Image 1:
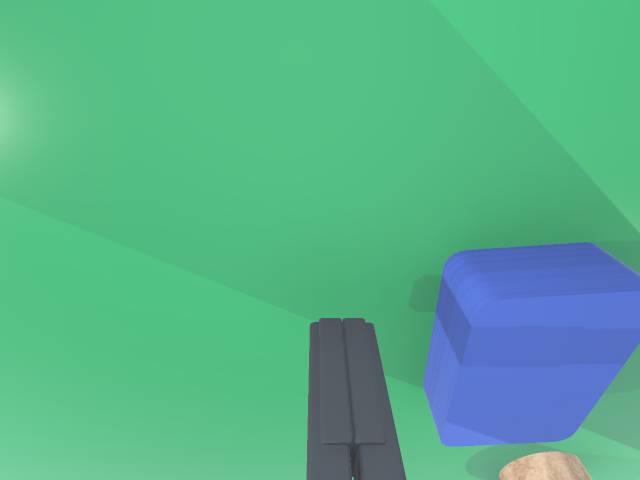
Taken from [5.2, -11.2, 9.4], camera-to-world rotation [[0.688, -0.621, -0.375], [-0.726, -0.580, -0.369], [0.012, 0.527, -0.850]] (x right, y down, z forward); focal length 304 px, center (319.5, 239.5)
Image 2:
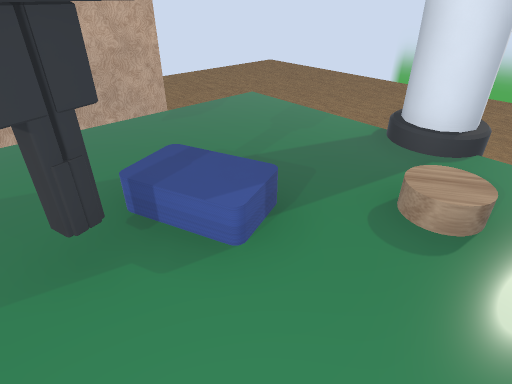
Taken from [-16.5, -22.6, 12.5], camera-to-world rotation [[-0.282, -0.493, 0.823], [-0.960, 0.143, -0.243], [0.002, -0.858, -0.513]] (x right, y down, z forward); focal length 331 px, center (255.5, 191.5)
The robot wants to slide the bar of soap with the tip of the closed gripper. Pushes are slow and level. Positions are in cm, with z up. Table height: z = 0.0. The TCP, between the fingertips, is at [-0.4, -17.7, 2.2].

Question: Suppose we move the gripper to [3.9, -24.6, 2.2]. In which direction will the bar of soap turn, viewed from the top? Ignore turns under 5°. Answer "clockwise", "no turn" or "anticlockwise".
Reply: clockwise

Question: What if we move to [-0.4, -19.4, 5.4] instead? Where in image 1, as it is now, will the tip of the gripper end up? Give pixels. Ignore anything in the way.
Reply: [392, 455]

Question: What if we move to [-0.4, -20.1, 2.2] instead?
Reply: [385, 366]
